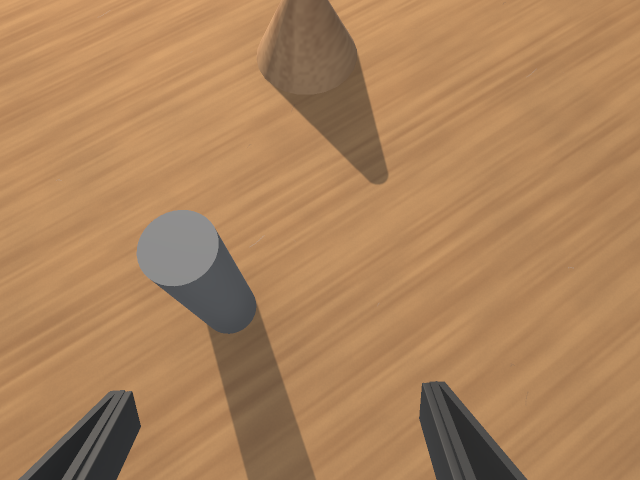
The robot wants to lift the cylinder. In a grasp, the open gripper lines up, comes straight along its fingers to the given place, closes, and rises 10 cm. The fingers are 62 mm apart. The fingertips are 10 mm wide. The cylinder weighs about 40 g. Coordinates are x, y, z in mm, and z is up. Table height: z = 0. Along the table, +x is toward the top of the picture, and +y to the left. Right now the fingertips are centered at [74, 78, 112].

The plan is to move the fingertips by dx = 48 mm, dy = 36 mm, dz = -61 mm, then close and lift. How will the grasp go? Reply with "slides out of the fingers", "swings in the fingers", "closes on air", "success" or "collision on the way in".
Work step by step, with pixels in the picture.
Open fingertips: [124, 277] and [284, 273]
Their height above the table: 51 mm
Way in: clear.
The fingers overlap it by 24 mm from their tips.
Width at the pads: 25 mm
Once gripped, the pads press on it head-on.
Weight: about 40 g
Center of mass: [209, 283]
The pads can hold that.
Answer: success
